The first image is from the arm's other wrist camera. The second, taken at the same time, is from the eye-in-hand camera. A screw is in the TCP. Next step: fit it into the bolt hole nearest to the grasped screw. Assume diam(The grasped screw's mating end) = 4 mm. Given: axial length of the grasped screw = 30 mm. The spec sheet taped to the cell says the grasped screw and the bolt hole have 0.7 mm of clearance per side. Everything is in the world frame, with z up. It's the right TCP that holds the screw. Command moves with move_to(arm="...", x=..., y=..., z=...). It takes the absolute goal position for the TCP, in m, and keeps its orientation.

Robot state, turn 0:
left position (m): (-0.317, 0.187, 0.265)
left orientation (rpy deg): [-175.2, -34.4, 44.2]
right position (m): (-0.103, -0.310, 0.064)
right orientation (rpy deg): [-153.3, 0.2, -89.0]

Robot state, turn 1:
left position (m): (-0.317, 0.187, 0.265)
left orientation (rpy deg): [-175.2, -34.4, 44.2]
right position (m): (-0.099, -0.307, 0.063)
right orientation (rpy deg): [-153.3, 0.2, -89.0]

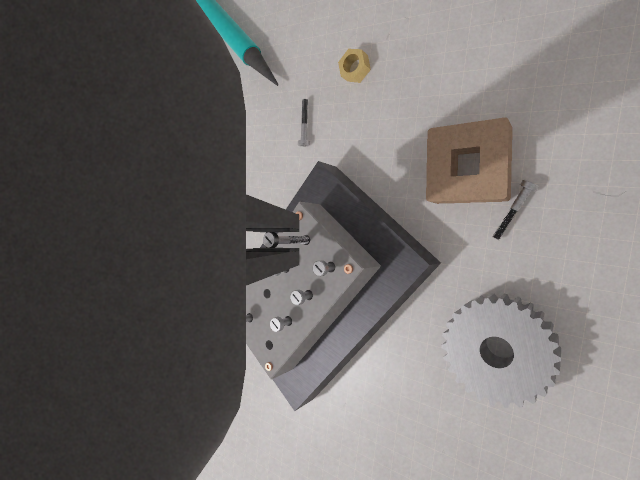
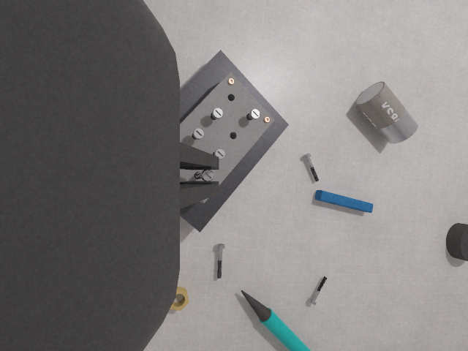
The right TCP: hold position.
move_to(arm="right", x=-0.099, y=-0.307, z=0.063)
